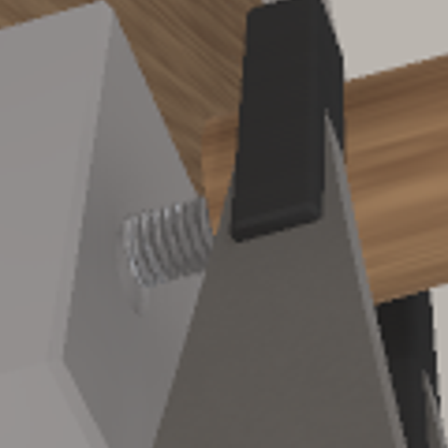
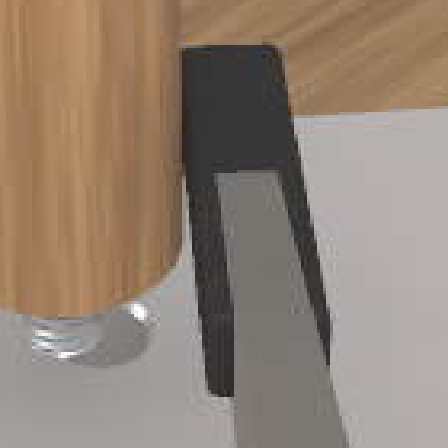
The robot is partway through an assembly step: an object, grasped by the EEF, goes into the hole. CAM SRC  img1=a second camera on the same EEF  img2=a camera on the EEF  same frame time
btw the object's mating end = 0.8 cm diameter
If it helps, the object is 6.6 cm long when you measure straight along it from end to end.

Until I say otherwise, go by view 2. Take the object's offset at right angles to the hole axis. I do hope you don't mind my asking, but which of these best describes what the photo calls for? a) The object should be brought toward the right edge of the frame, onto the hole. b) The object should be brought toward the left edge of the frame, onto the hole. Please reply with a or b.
a
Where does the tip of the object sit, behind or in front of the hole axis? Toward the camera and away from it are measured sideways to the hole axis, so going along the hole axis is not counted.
In front
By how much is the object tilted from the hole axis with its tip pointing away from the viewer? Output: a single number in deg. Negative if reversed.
0
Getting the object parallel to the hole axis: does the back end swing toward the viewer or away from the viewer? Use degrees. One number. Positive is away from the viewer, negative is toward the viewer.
0
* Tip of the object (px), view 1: (135, 252)
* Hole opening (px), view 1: (132, 270)
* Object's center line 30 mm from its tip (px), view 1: (405, 178)
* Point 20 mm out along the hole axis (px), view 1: (308, 222)
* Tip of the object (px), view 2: (63, 331)
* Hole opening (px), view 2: (101, 330)
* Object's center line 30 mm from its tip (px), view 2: (54, 63)
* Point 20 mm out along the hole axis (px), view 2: (97, 156)
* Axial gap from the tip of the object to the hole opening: 2 mm
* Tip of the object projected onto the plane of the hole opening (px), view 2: (63, 347)
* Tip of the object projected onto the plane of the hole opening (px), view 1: (118, 256)
